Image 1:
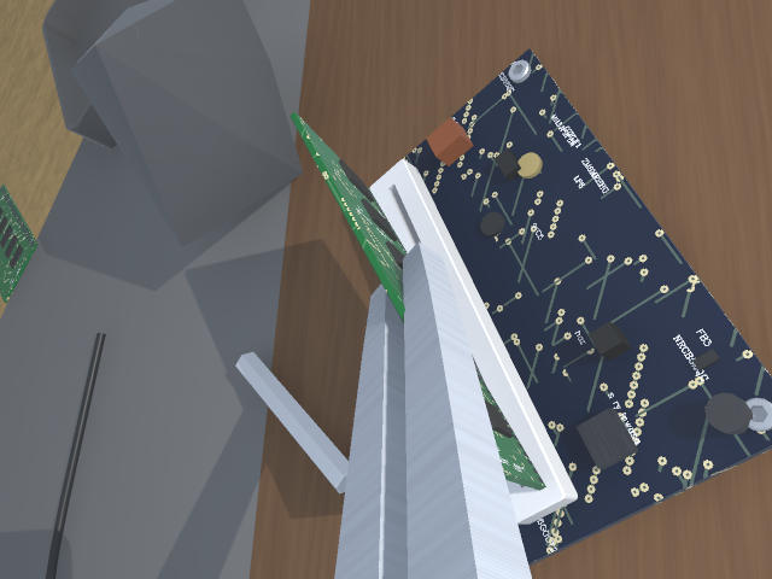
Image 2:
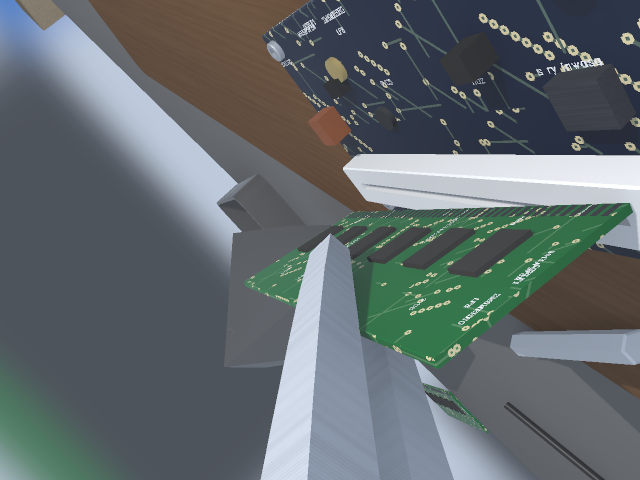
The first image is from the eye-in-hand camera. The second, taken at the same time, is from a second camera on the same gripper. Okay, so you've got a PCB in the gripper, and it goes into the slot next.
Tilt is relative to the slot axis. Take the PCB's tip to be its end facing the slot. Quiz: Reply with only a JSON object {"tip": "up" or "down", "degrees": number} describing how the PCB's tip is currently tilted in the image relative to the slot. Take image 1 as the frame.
{"tip": "down", "degrees": 7.8}
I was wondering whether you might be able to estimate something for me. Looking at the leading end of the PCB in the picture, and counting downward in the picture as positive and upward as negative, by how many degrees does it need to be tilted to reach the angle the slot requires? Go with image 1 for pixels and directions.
-7.8°
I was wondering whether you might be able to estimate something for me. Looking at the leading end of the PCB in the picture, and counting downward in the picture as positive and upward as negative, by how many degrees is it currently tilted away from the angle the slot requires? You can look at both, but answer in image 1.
+7.8°
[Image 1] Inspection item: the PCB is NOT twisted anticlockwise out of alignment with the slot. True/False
False
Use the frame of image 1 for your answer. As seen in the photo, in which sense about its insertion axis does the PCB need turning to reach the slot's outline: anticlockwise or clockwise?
clockwise
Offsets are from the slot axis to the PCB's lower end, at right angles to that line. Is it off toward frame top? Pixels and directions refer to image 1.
No
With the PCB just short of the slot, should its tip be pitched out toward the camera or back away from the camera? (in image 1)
Out toward the camera
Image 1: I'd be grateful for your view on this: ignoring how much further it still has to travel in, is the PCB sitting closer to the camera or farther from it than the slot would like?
closer
